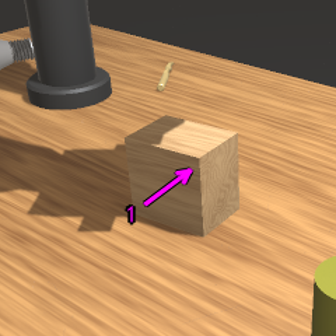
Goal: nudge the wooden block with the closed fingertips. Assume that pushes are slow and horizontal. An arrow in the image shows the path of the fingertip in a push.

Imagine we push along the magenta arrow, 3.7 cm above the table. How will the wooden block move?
It slides, and turns counterclockwise by about 25° (seen from above).
